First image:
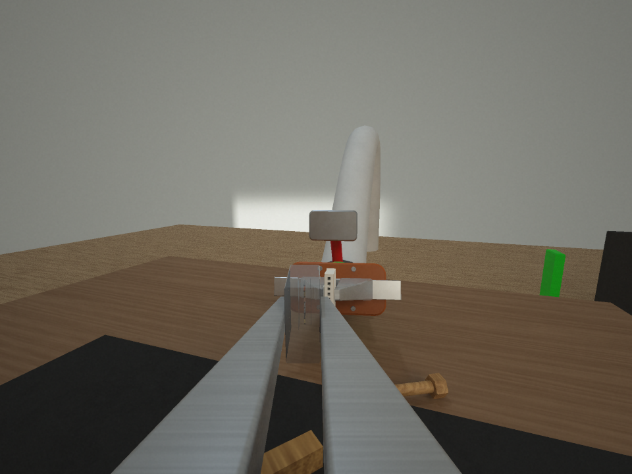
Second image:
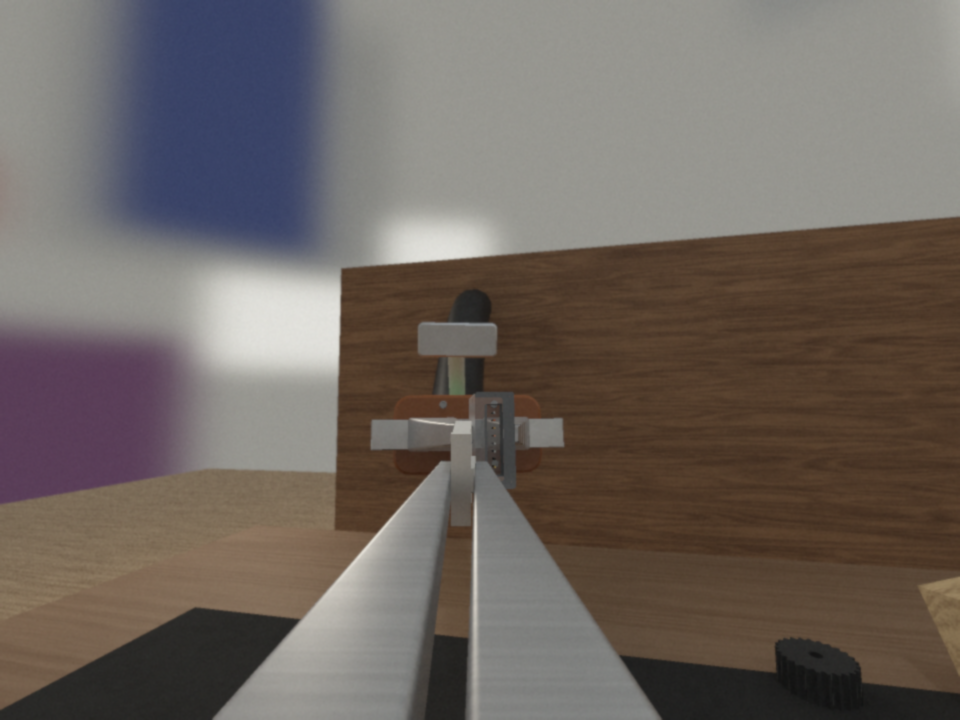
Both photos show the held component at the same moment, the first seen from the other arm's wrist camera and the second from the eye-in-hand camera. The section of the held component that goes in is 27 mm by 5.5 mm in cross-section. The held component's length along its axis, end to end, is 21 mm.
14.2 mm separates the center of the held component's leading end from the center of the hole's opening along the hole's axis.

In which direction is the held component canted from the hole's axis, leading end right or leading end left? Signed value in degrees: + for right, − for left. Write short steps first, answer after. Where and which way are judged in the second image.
Leading end at [463, 458]
20 mm back along its center line: [461, 478]
If it were straight, that would be at [468, 462]
The difference has a component of 7.1 px left
At about 3.27 px/mm, that's 7.1 / 3.27 = 2.2 mm
Its tail end leans asin(2.2 / 20) = 6° that way, so its leading end points right
=> 6
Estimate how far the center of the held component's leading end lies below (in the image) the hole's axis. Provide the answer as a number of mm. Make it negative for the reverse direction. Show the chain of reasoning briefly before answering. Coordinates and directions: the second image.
Leading end at [463, 458], hole at [495, 439]
Gap along the axis ≈ 14.2 mm
Pushed straight in, it lands at [461, 456]
Its miss has a component of 16.9 px down in the image
Scale that way ≈ 2.65 px/mm
Offset = 16.9 / 2.65 = 6.4 mm
=> 6.4
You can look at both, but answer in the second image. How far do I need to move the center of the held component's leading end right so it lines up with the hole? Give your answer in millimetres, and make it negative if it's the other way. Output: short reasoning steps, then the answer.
Leading end at [463, 458], hole at [495, 439]
Gap along the axis ≈ 14.2 mm
Pushed straight in, it lands at [461, 456]
Its miss has a component of 34.2 px left
Scale that way ≈ 2.59 px/mm
Offset = 34.2 / 2.59 = 13.2 mm
=> 13.2
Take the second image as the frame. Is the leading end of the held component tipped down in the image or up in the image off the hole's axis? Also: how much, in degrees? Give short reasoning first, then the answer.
Leading end at [463, 458]
20 mm back along its center line: [461, 478]
If it were straight, that would be at [468, 462]
The difference has a component of 16.3 px down in the image
At about 3.36 px/mm, that's 16.3 / 3.36 = 4.9 mm
Its tail end leans asin(4.9 / 20) = 14° that way, so its leading end points up in the image
=> 14° up
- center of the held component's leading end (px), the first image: [328, 296]
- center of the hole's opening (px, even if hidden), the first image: [305, 297]
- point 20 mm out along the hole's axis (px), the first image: [306, 282]
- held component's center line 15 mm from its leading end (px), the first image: [330, 291]
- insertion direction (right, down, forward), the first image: [0.00, 0.24, -0.97]
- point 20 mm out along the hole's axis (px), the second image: [503, 440]
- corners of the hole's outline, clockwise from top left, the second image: [486, 403], [502, 403], [503, 476], [487, 476]
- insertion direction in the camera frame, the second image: [-0.11, 0.16, 0.98]
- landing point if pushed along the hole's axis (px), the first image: [329, 308]
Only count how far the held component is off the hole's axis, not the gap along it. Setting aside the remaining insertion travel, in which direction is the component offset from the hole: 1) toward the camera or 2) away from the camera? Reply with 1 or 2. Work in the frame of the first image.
2
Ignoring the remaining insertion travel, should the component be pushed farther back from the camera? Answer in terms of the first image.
No.
